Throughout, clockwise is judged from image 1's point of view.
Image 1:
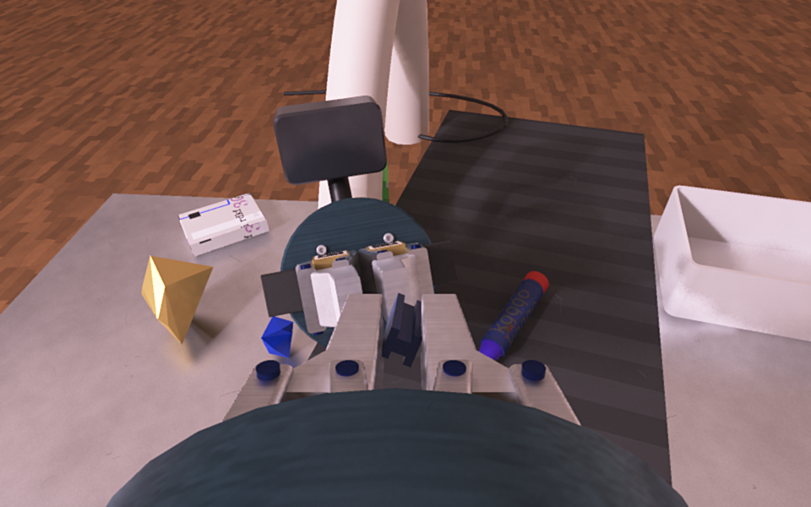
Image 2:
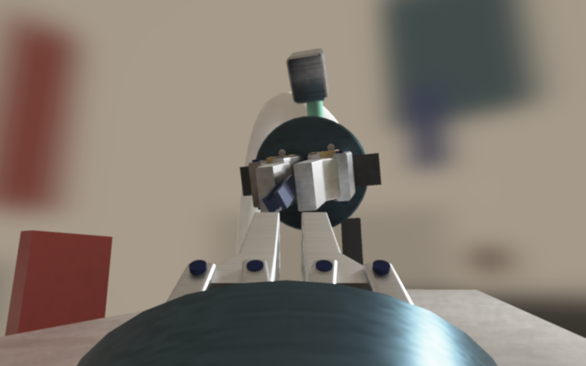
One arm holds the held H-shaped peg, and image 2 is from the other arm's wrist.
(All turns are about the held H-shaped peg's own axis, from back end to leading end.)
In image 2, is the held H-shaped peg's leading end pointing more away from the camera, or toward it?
Toward

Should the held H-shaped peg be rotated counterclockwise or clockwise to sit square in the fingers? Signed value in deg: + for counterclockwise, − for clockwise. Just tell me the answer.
+21

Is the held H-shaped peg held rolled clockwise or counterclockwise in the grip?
Clockwise
